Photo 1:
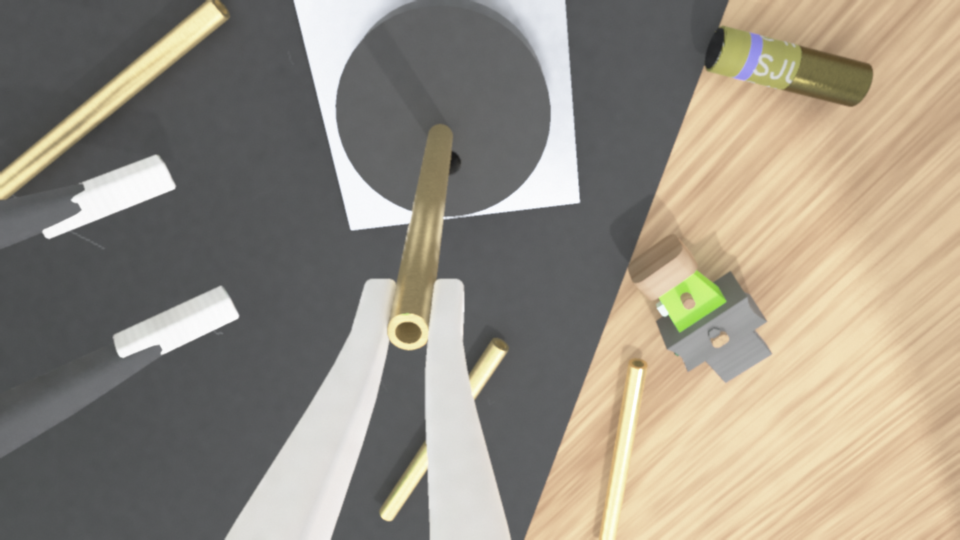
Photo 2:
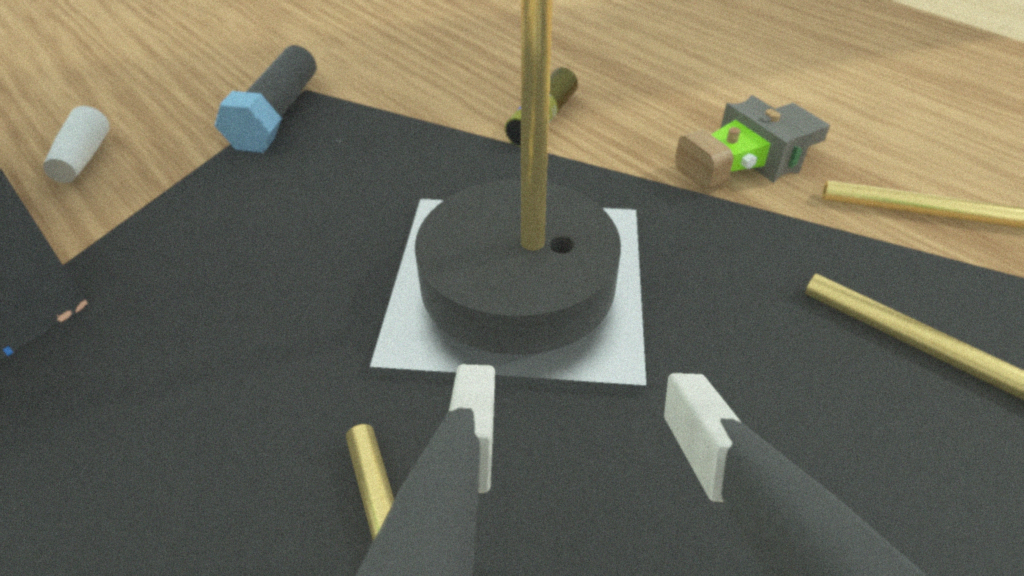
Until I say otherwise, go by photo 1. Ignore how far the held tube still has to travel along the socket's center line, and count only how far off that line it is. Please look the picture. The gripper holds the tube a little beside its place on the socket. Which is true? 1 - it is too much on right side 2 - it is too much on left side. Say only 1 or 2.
2
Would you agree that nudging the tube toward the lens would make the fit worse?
Yes
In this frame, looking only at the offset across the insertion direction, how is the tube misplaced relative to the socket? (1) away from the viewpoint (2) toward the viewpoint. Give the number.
2
